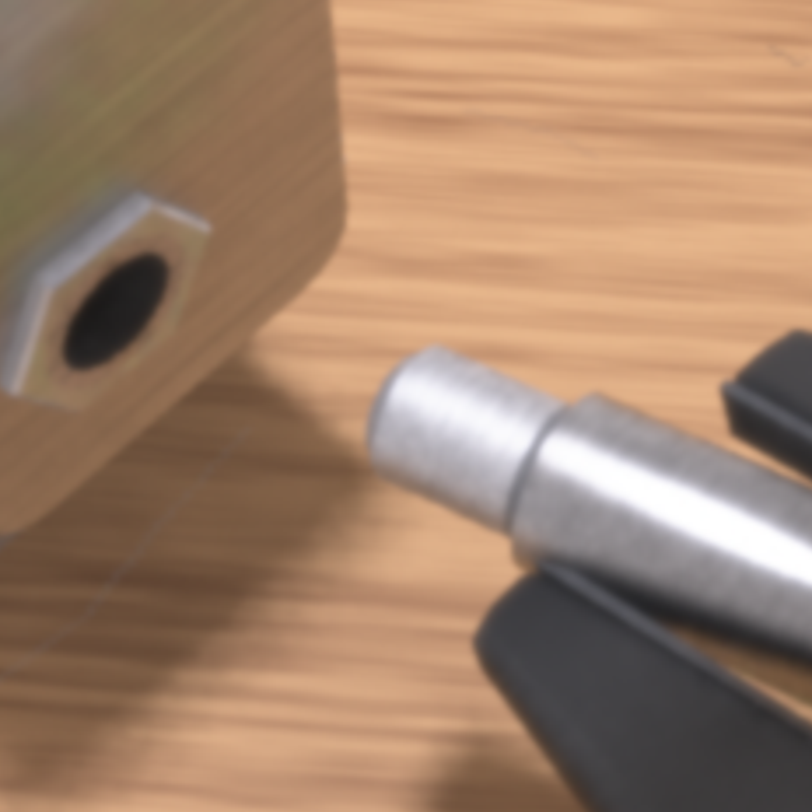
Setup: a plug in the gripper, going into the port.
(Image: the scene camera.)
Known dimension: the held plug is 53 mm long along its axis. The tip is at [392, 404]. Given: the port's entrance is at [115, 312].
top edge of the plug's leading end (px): [415, 359]
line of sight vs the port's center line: 63 degrees

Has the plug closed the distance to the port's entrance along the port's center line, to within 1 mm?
no

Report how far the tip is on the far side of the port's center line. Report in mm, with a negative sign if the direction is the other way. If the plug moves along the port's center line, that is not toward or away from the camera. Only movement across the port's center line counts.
3

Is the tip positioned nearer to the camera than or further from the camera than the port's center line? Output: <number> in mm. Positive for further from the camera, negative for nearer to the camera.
3
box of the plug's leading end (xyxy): [365, 357, 419, 450]
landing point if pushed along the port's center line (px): [196, 242]
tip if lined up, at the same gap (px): [312, 477]
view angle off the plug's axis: 68 degrees
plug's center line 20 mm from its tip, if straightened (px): [597, 572]
